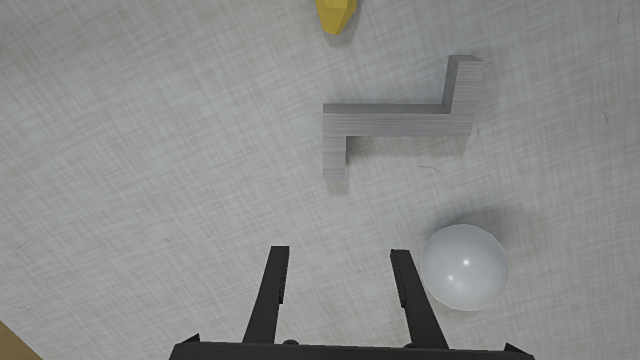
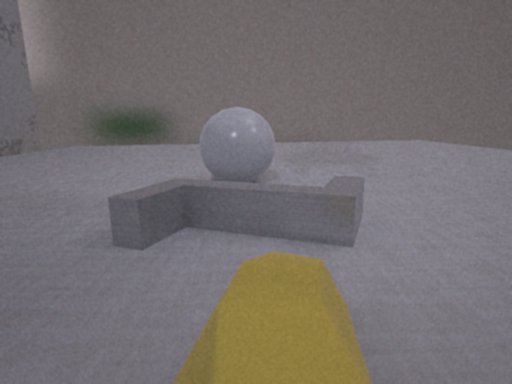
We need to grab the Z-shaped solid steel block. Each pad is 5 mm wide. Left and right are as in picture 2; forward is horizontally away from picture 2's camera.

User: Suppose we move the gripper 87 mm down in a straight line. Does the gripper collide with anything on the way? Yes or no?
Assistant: No
